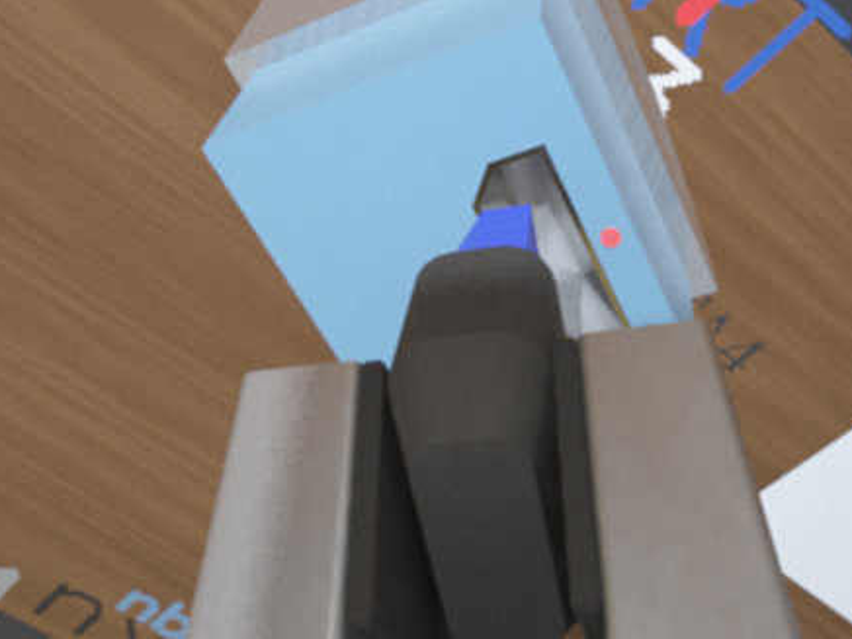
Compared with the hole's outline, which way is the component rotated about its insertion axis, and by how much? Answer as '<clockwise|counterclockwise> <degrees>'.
clockwise 13
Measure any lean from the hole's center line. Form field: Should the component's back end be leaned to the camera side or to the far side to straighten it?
The back end should be leaned 8° to the far side.
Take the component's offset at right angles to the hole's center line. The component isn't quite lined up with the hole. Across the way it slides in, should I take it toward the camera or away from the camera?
toward
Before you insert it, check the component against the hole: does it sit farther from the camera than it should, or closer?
Farther
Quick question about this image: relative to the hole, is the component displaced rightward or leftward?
It's displaced leftward.
